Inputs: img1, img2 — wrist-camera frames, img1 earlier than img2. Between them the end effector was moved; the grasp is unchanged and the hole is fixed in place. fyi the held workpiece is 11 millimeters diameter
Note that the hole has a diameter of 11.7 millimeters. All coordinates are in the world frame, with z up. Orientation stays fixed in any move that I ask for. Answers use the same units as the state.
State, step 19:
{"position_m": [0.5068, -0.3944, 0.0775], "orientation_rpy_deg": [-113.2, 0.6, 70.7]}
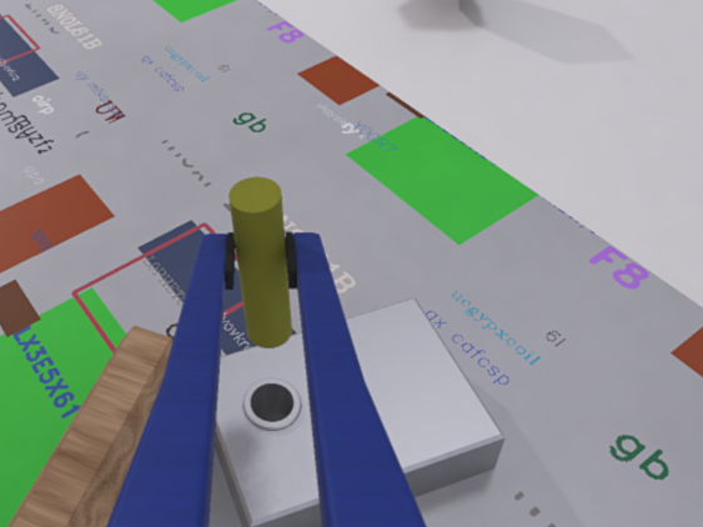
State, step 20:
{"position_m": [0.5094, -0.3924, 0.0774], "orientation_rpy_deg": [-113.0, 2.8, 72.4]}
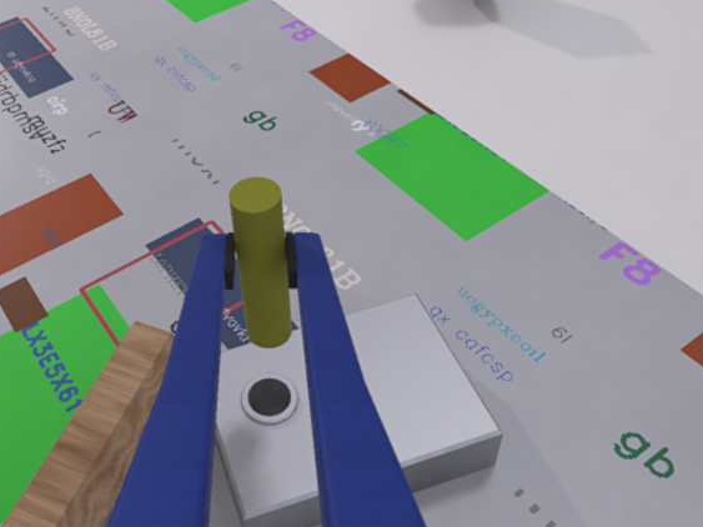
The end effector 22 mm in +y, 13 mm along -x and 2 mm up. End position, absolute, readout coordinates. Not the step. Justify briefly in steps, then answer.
Now at [0.5094, -0.3924, 0.0774]
Move by [-0.0130, 0.0220, 0.0020]
x: 0.5094 - 0.0130 = 0.4964
y: -0.3924 + 0.0220 = -0.3704
z: 0.0774 + 0.0020 = 0.0794
=> [0.4964, -0.3704, 0.0794]
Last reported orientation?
[-113.0, 2.8, 72.4]
